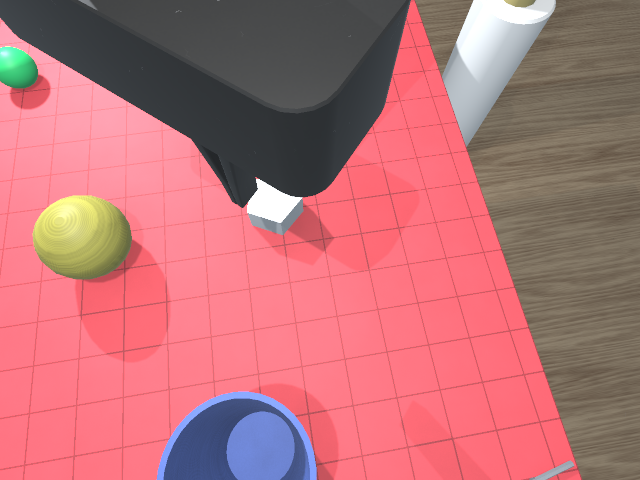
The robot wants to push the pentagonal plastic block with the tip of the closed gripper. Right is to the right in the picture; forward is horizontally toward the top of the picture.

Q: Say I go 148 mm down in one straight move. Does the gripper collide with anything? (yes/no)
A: yes
